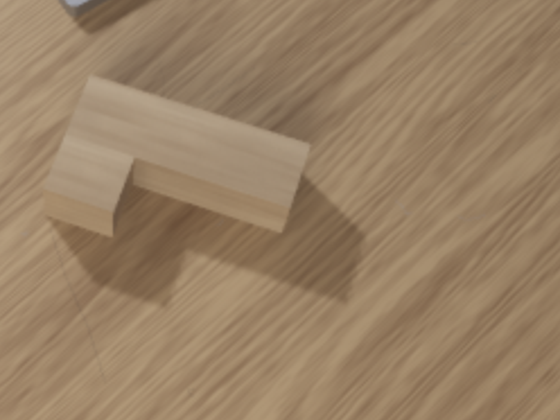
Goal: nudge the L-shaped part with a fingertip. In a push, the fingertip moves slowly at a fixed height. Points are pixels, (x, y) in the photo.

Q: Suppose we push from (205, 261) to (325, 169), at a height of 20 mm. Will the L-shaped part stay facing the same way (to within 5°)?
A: No
